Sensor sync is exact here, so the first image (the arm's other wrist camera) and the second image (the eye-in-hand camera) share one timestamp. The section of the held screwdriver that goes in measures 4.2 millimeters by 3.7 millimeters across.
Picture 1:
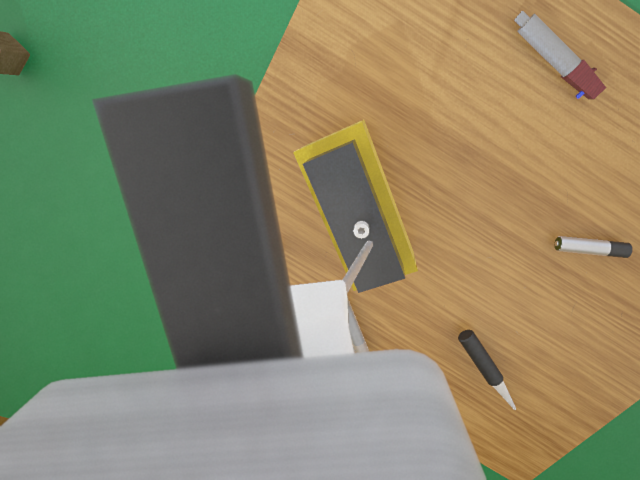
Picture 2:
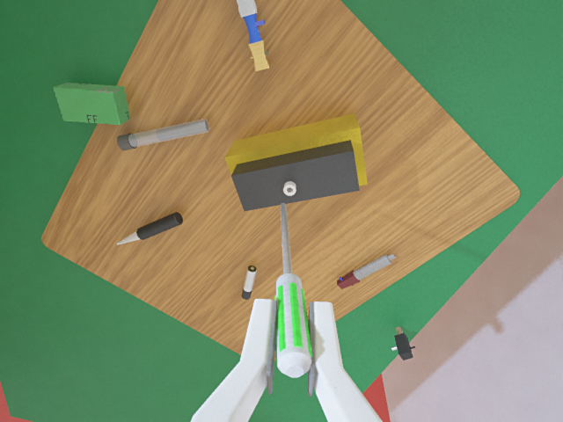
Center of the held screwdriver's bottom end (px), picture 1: [369, 244]
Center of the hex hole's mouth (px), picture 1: [361, 231]
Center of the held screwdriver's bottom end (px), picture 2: [283, 205]
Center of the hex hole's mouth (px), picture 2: [289, 190]
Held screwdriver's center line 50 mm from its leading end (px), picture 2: [285, 243]
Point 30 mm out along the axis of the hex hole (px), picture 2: [286, 213]
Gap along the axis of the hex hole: 13.2 mm
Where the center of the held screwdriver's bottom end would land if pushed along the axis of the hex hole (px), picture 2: [284, 195]
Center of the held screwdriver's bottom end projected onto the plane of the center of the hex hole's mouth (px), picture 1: [370, 236]
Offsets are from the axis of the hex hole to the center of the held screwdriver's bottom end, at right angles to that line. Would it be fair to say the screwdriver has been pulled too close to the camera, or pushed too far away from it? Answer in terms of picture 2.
pushed
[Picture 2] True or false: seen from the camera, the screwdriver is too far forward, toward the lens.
False
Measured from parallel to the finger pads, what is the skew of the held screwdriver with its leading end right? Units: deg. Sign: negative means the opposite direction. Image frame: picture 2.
-5
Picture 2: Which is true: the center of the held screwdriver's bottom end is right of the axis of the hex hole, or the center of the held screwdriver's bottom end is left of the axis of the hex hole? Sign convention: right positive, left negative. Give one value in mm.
-3.0
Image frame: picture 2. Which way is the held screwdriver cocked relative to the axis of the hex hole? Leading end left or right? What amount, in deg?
Left, 5°
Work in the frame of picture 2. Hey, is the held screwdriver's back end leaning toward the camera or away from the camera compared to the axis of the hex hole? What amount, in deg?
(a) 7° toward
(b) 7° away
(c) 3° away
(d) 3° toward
a
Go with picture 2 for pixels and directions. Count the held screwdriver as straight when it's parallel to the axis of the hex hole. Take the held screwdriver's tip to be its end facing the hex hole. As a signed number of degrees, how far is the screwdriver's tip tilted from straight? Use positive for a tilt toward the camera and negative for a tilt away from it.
-7°
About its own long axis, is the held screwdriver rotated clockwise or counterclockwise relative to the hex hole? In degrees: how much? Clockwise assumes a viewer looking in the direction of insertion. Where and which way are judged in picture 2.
Unclear from this view: probably between 15° clockwise and 19° counterclockwise. I'd look again from closer, or from another side.
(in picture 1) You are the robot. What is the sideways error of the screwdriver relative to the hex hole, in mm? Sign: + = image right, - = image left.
+5.2 mm
